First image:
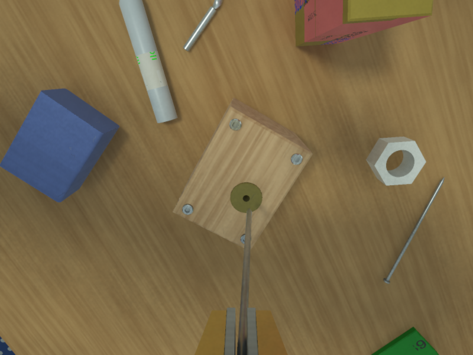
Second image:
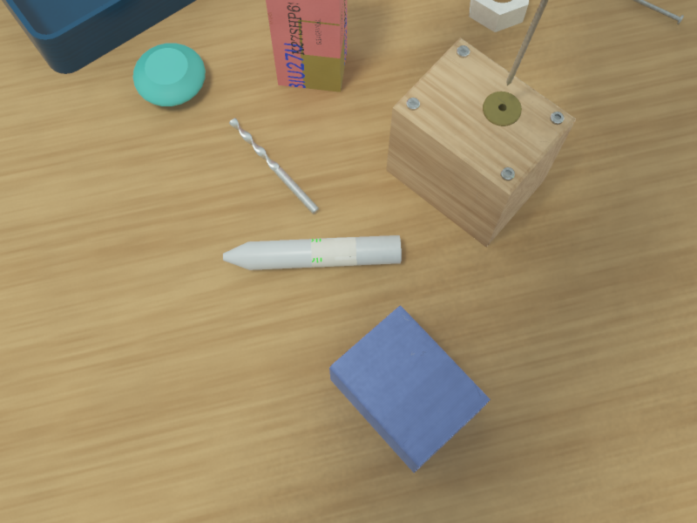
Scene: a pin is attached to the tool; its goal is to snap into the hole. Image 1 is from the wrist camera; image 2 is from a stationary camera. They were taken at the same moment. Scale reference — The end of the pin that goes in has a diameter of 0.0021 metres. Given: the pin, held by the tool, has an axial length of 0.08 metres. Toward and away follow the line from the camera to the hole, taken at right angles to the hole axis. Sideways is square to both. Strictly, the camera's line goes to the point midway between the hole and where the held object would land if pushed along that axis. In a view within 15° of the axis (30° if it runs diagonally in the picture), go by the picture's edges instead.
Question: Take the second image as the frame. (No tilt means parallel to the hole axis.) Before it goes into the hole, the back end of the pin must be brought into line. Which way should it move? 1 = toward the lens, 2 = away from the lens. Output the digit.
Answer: 2

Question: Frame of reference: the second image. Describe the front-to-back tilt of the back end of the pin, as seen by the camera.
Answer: Leaning toward the camera

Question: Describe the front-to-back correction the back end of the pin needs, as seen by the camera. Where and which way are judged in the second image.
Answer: Leaning away from the camera

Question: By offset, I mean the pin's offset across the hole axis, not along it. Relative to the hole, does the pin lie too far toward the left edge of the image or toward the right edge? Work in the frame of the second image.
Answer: It lies too far toward the left edge.

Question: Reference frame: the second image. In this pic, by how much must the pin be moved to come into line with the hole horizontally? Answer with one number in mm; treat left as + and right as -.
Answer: -1.0 mm

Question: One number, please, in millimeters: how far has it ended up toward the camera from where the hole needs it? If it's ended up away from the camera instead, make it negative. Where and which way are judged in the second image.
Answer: -0.9 mm

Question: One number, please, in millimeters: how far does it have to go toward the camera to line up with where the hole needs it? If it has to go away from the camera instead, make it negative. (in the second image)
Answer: +0.9 mm

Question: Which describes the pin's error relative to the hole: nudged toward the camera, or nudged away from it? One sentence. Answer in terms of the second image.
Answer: It's nudged away from the camera.

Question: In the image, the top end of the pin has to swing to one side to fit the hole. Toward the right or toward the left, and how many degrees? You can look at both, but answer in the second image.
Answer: Toward the left, 3°

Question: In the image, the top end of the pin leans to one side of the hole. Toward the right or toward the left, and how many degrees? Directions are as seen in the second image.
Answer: Toward the right, 3°
